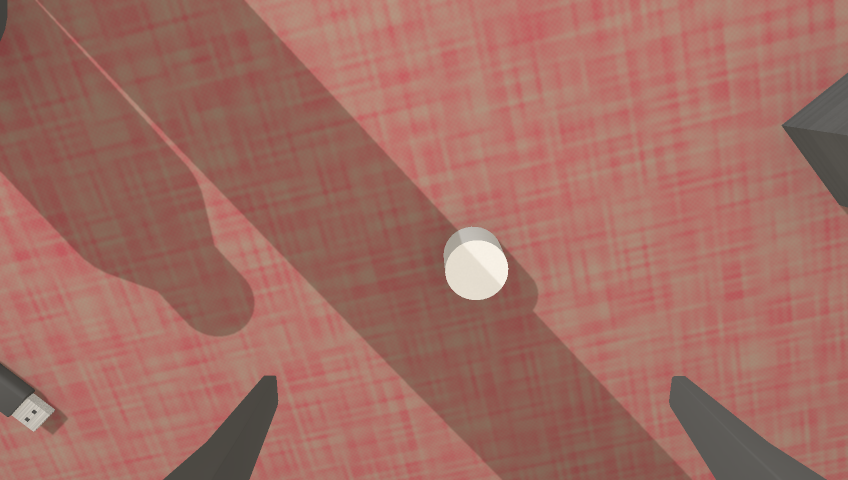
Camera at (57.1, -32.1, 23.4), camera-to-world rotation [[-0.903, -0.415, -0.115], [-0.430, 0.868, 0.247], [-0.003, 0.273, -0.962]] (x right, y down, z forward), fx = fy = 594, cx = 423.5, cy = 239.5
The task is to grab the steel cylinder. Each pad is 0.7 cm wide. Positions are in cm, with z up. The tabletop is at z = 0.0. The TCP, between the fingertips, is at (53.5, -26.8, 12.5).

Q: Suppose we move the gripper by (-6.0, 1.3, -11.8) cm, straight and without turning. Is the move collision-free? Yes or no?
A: Yes

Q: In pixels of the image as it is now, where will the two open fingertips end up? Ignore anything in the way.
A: (467, 323) and (662, 323)

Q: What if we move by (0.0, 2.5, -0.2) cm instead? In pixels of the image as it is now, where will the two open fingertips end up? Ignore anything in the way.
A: (237, 475) and (607, 476)

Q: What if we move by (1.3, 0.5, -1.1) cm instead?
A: (225, 358) and (586, 358)

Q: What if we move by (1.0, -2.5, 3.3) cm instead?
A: (217, 340) and (797, 341)

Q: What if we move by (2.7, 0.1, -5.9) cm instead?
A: (238, 254) and (511, 255)
